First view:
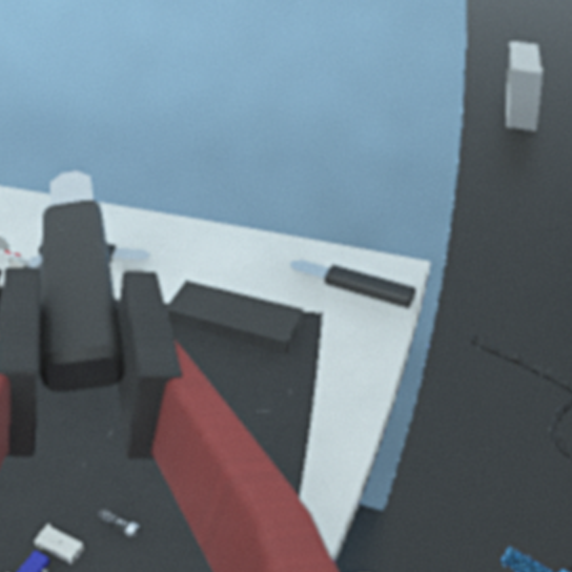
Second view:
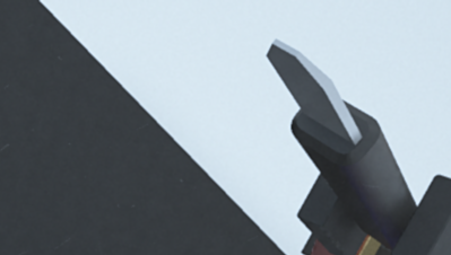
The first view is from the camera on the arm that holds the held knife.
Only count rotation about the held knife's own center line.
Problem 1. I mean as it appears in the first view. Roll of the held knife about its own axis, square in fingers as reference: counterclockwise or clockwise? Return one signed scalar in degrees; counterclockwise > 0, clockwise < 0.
12
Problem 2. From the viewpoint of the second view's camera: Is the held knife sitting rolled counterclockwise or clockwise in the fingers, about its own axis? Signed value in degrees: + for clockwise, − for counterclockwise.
12
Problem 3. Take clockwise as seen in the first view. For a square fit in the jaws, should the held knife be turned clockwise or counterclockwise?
clockwise
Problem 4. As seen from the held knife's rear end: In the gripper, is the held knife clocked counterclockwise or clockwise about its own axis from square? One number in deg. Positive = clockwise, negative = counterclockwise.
-12
